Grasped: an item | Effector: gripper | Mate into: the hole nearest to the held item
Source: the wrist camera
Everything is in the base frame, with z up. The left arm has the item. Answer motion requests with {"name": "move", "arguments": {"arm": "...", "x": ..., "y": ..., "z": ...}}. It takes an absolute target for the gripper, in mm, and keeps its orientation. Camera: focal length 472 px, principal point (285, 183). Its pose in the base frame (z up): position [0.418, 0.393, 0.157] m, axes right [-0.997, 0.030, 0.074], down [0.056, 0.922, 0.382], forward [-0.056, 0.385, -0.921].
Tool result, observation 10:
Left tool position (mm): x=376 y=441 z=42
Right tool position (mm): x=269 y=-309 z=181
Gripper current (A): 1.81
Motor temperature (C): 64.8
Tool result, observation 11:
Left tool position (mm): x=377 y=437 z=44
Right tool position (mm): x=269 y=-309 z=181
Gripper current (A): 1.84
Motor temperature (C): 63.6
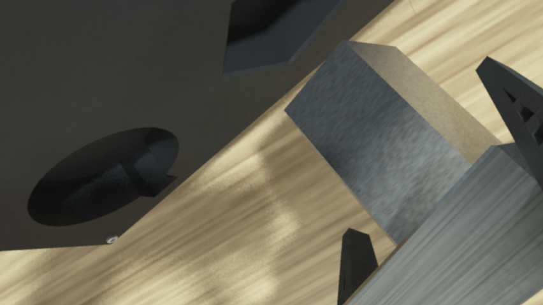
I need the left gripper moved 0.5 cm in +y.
{"name": "move", "arguments": {"arm": "left", "x": 377, "y": 442, "z": 44}}
